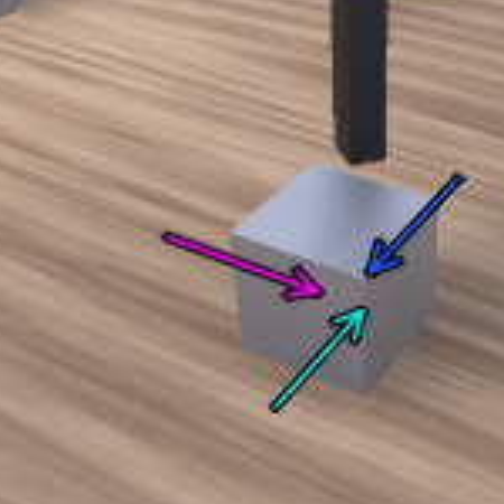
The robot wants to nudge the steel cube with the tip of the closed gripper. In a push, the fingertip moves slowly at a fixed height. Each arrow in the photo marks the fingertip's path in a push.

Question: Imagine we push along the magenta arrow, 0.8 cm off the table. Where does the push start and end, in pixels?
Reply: From (166, 237) to (317, 291)

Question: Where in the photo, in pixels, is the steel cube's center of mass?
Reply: (338, 276)

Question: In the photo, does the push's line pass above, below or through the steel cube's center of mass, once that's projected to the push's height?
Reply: Through it

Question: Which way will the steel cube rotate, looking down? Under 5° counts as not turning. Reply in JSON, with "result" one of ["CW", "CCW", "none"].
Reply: {"result": "none"}
